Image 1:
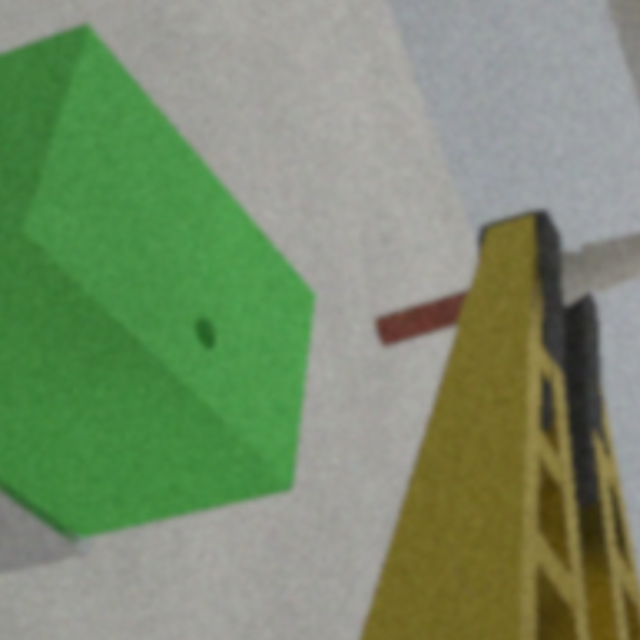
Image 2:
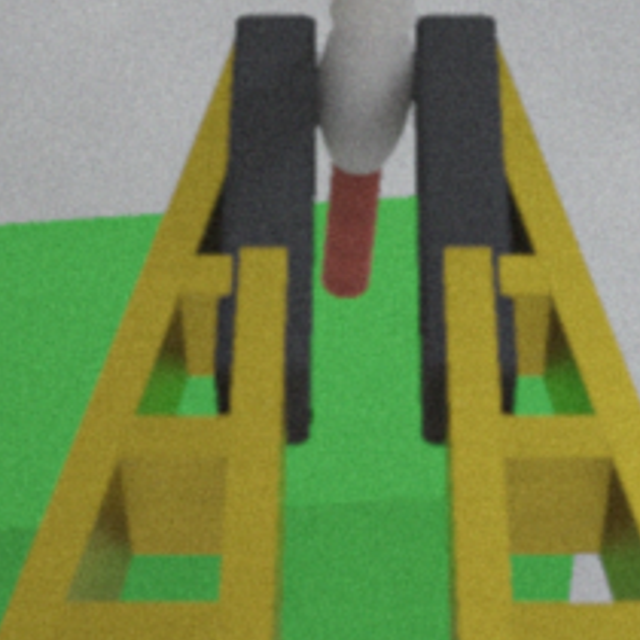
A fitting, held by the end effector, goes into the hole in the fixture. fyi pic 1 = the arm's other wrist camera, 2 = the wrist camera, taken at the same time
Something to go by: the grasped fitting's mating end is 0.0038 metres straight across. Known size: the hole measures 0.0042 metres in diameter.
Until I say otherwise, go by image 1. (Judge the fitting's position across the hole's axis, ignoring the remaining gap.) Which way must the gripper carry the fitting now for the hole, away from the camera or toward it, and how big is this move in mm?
Toward the camera, 1 mm.
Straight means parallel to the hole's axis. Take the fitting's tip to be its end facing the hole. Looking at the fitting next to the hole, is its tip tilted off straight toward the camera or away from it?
Its tip is tilted off toward the camera.
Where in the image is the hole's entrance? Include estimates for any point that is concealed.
(205, 332)
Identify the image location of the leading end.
(380, 332)
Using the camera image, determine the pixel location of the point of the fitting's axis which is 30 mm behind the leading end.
(622, 258)
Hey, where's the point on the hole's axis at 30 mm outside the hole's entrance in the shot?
(430, 272)
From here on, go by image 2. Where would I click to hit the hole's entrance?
(289, 415)
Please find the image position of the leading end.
(345, 282)
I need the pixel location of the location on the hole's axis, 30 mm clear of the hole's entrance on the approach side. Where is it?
(279, 183)
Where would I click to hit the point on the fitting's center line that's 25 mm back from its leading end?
(371, 23)
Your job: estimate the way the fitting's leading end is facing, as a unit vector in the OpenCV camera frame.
[-0.08, 0.80, 0.59]
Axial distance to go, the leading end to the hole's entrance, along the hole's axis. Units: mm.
21 mm
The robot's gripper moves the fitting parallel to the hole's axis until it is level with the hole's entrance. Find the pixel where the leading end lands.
(346, 441)
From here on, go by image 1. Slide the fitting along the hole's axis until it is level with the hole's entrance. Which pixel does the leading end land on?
(222, 373)
